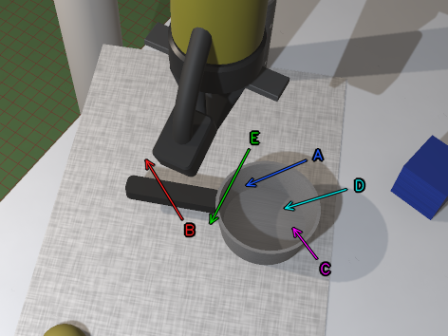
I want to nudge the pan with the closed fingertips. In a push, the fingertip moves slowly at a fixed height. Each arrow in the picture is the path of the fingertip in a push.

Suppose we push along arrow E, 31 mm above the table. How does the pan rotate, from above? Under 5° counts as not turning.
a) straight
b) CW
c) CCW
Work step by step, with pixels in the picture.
The push goes from [249, 149] to [210, 222].
In the picture, it goes mostly down.
The center of mass is at [257, 216]. Projected to the push's height, it's at [258, 210].
The push's line passes left of the center of mass.
Pushing down, left of the center of mass, turns it counterclockwise.
Answer: c
